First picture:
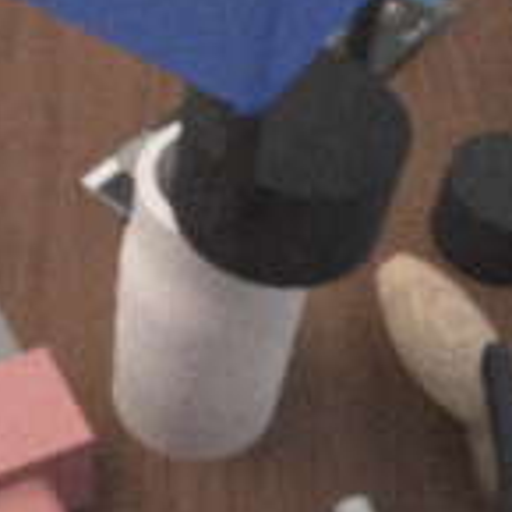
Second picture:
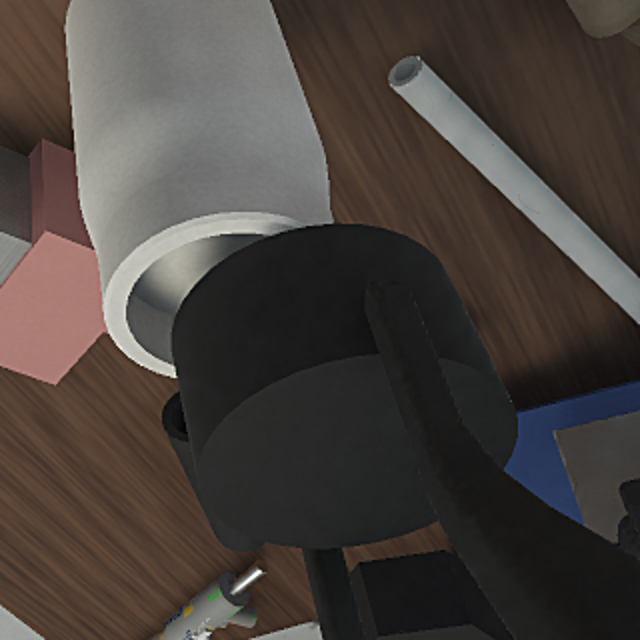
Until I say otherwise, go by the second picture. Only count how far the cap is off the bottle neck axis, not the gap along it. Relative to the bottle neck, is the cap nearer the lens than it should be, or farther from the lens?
Farther
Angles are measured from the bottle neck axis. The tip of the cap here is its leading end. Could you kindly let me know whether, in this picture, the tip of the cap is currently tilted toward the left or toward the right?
The tip is tilted toward the left.
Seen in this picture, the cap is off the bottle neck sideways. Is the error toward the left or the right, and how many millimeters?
Toward the right, 8.7 mm
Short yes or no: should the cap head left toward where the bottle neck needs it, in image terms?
Yes
